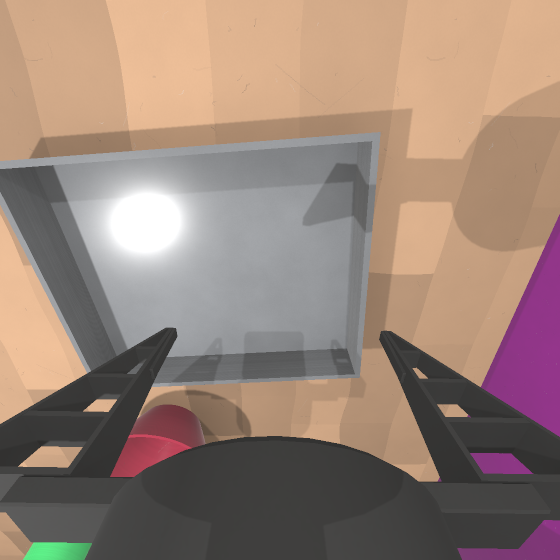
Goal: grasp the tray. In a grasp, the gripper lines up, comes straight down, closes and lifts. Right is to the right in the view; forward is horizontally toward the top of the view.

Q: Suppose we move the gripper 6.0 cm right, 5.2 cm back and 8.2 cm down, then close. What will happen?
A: It's held firmly, and lifts cleanly.

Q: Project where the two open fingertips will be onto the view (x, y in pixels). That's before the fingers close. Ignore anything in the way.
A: [297, 321] and [411, 323]
